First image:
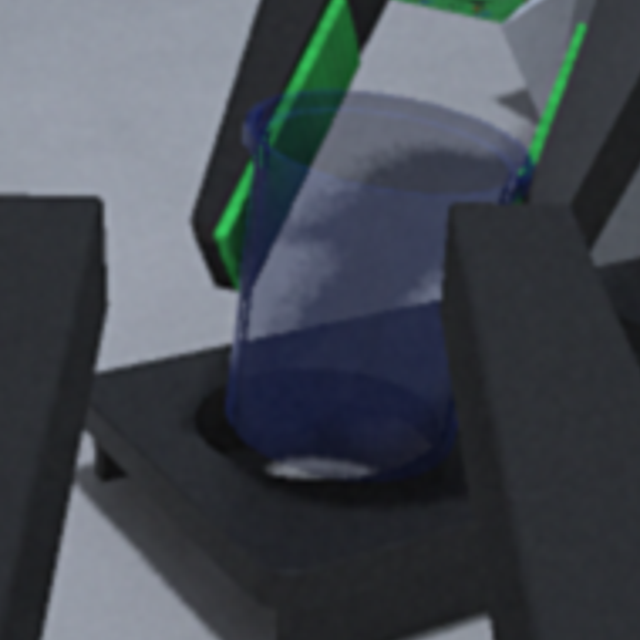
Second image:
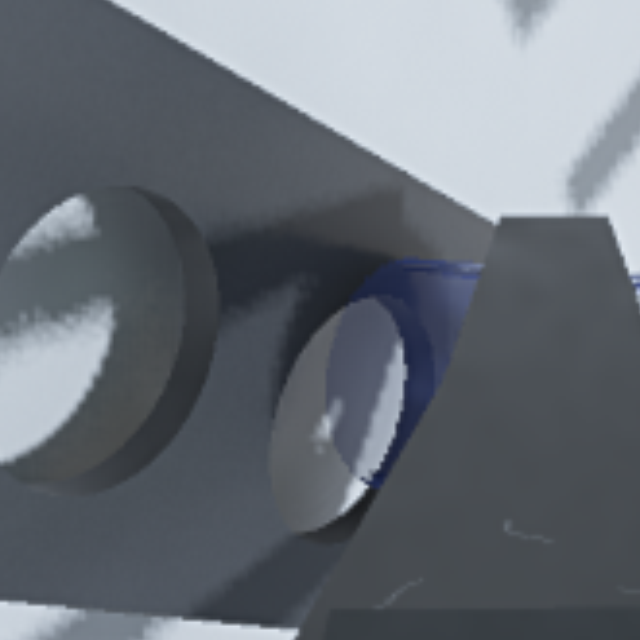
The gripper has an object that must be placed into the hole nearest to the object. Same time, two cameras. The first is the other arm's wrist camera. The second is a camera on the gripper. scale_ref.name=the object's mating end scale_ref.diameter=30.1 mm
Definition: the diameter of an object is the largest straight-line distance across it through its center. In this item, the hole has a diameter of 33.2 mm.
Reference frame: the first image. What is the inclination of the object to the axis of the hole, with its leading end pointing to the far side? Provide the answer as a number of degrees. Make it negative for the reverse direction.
3
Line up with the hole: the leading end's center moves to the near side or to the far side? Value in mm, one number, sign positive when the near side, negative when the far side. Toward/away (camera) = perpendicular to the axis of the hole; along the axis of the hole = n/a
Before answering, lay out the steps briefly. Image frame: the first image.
The first image: leading end at (339, 418), hole at (316, 419)
The second image: leading end at (403, 374), hole at (357, 421)
Let g be the gap along the axis, d the offset away from the first image's camera, and s the offset to the right in the first image
s ≈ 3.1 mm
In the first image it looks 0.2 mm out along the axis: 0.89 g + 0.45 d = 0.2
In the second image it looks -7.6 mm across the axis (down is positive): 0.85 d - 0.53 s = -7.6
Solving: g = 3.8 mm, d = -7.0 mm
Final answer: -7.0
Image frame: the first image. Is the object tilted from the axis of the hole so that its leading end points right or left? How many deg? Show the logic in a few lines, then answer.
Leading end at (339, 418)
30 mm back along its center line: (377, 207)
If it were straight, that would be at (348, 200)
The difference has a component of 29.2 px right
At about 8.18 px/mm, that's 29.2 / 8.18 = 3.6 mm
Its back end leans asin(3.6 / 30) = 7° that way, so its leading end points left
Final answer: 7° left
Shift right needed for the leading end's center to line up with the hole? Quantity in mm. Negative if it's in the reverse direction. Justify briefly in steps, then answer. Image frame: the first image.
Leading end at (339, 418), hole at (316, 419)
Gap along the axis ≈ 3.7 mm
Pushed straight in, it lands at (338, 444)
Its miss has a component of 23.4 px right
Scale that way ≈ 7.48 px/mm
Offset = 23.4 / 7.48 = 3.1 mm
Final answer: -3.1
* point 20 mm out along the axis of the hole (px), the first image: (321, 282)
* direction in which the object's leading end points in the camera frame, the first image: [-0.13, 0.88, 0.45]
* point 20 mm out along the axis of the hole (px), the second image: (483, 462)
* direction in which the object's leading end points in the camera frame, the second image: [-0.84, -0.11, 0.53]
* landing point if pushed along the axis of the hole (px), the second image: (380, 367)
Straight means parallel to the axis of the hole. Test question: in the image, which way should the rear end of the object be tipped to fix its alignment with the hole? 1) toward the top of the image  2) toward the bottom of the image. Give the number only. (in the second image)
2
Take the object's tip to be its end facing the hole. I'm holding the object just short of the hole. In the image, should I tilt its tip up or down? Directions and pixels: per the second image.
Up
